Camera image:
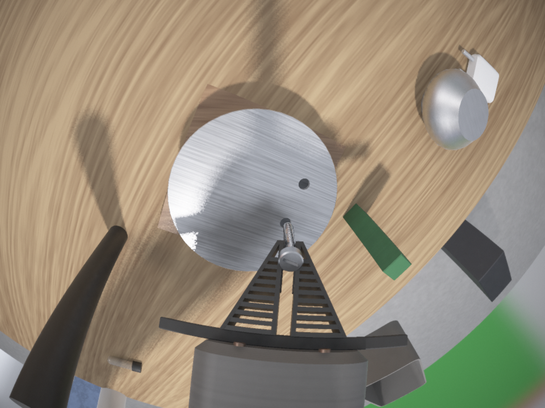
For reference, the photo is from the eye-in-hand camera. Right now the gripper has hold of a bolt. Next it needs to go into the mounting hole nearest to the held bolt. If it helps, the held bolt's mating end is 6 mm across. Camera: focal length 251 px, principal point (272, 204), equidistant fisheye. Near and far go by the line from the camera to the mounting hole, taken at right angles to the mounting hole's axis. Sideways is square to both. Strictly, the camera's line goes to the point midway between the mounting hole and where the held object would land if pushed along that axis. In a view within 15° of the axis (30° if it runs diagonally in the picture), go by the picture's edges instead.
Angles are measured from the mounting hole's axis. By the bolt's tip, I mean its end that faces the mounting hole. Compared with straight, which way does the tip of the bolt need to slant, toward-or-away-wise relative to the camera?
Toward the camera
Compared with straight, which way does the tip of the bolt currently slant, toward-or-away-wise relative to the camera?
Away from the camera
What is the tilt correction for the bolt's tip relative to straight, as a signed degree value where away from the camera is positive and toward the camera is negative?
-7°
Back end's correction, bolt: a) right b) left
a
